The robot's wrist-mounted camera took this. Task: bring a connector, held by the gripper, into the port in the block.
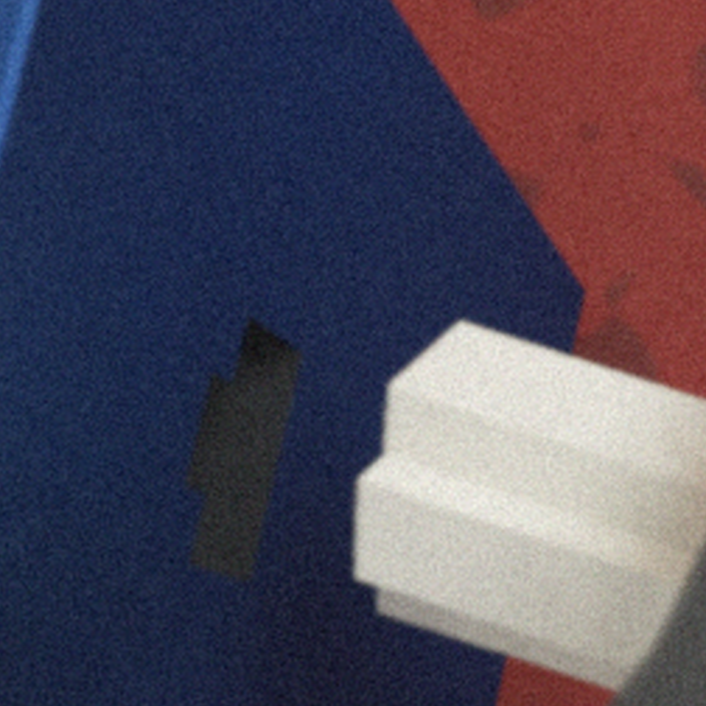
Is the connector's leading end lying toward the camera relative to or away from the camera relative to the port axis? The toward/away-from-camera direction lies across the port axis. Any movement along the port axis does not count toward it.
Toward

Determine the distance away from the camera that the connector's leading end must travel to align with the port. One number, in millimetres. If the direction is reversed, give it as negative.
+6

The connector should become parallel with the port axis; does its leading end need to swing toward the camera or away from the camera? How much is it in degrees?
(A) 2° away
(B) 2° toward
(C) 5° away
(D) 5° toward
B

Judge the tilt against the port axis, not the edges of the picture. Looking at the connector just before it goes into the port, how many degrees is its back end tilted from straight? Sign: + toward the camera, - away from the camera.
+2°

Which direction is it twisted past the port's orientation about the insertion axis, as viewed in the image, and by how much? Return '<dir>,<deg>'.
counterclockwise,41

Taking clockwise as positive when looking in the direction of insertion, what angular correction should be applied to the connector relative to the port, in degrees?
41°

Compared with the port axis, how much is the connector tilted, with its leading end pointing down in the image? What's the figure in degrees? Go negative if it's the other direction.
-7

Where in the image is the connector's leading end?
(413, 466)

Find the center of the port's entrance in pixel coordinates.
(248, 453)

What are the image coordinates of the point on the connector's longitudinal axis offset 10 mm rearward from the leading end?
(627, 535)

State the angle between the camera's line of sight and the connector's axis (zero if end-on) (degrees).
70°

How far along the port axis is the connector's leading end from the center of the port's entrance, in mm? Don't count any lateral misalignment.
10 mm

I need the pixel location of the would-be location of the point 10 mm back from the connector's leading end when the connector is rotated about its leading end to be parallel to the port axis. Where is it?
(635, 508)

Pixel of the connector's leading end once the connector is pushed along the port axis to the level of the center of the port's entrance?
(192, 424)
